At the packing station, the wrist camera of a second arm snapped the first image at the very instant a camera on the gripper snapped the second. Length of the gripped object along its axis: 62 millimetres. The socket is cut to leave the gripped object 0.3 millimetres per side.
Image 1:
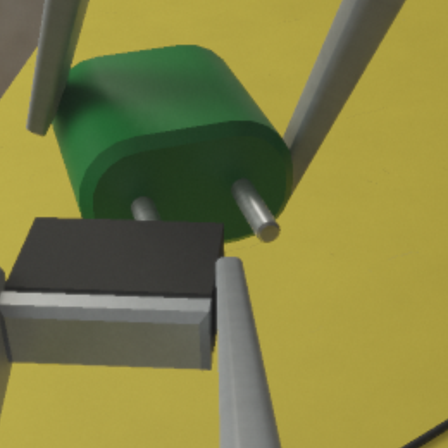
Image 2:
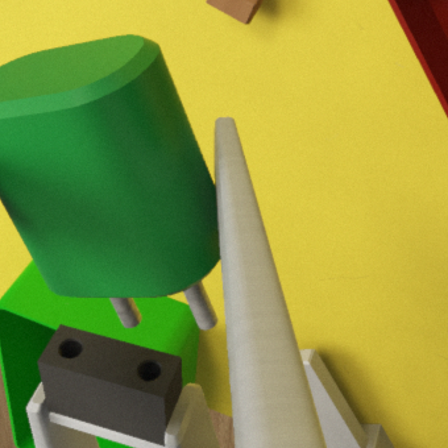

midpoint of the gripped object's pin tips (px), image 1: (217, 243)
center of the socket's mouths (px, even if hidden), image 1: (132, 248)
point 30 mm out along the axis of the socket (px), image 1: (158, 157)
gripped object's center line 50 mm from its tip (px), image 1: (155, 126)
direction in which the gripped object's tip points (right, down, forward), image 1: [0.31, 0.54, -0.78]
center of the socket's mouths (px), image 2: (109, 359)
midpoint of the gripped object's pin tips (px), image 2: (170, 323)
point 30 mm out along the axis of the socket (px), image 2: (97, 263)
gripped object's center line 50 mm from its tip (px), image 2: (77, 127)
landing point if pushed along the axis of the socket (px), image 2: (171, 353)
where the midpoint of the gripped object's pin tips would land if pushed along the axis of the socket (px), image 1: (211, 279)
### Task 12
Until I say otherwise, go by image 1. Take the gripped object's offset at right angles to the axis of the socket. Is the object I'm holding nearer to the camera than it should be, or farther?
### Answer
It's farther than it should be.
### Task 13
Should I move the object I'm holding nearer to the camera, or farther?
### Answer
I should move it nearer.
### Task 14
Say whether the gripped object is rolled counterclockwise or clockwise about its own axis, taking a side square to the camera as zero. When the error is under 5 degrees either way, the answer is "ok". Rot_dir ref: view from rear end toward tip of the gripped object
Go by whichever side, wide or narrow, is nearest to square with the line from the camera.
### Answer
counterclockwise
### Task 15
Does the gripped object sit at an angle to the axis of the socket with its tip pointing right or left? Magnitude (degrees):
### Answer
right, 19 degrees
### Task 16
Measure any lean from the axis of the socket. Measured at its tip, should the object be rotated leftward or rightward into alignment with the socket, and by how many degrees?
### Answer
Leftward, 19°
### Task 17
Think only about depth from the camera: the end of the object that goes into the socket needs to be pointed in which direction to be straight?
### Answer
Away from the camera
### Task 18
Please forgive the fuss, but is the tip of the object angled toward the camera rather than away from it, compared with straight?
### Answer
Yes
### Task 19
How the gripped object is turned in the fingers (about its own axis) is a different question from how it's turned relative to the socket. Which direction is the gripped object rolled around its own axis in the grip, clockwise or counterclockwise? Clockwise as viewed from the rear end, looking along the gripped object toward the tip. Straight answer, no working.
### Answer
clockwise
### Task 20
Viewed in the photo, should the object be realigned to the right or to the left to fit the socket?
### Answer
Left
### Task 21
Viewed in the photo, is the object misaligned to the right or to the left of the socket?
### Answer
Right
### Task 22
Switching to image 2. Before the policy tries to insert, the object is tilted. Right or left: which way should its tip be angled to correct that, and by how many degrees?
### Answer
Left, 17 degrees
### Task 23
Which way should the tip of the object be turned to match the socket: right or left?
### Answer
Left
